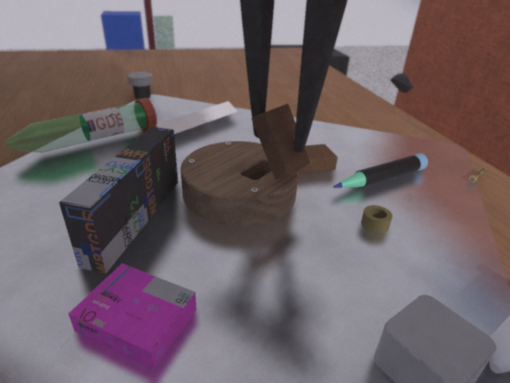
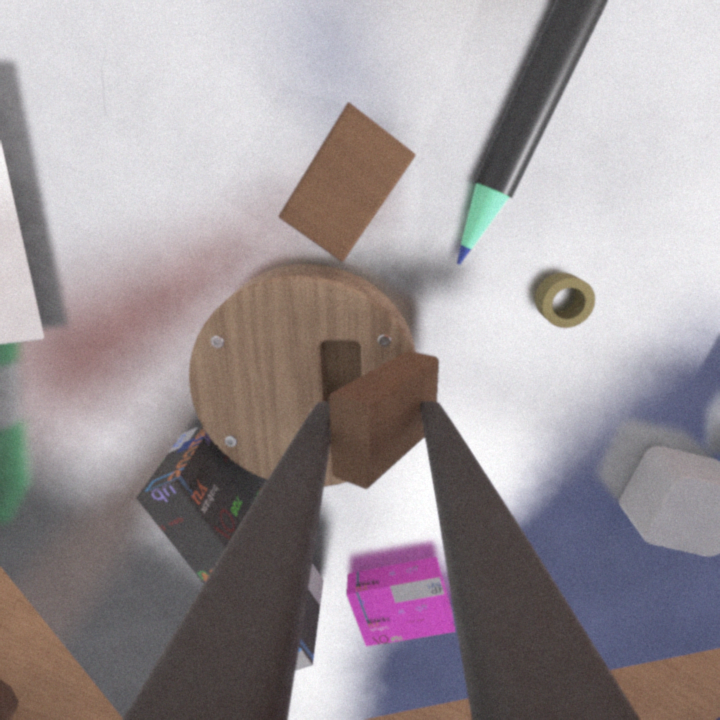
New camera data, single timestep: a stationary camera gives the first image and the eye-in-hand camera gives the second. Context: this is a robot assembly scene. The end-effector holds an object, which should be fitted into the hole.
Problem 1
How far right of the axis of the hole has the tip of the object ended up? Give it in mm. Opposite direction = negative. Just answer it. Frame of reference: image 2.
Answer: 30

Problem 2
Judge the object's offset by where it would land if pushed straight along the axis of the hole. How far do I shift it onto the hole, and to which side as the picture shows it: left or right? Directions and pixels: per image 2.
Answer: 30 mm to the left
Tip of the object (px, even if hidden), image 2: x=420, y=390
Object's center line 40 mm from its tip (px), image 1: x=272, y=117

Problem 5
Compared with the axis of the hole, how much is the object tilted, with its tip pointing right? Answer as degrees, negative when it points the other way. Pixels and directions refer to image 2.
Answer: 32

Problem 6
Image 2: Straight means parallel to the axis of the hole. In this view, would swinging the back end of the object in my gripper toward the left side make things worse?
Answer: Yes

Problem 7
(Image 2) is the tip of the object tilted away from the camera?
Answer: yes
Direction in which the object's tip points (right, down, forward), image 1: [0.37, 0.91, 0.17]
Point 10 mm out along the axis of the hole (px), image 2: x=339, y=390
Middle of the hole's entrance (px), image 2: x=341, y=379
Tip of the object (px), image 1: x=293, y=170
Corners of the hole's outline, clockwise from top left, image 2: x=319, y=342, x=360, y=341, x=362, y=413, x=322, y=414
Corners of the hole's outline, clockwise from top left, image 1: x=239, y=172, x=263, y=159, x=279, y=165, x=255, y=180
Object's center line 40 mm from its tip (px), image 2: x=358, y=435
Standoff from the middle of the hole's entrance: 10 mm
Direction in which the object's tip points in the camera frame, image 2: [0.56, -0.29, 0.77]
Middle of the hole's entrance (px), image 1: x=259, y=169
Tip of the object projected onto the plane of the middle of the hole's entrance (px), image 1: x=291, y=182
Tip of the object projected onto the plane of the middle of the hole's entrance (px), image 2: x=418, y=379
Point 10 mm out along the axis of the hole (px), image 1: x=260, y=157
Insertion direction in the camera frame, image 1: [-0.04, 0.84, 0.54]

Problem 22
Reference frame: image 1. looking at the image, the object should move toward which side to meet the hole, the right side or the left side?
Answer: the left side

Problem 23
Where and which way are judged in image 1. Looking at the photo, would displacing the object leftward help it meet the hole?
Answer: Yes

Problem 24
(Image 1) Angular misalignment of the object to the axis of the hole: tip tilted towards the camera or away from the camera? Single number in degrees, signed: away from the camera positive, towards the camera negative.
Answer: -21

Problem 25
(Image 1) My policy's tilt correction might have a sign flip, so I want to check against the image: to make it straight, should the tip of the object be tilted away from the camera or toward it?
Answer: The tip should be tilted away from the camera.
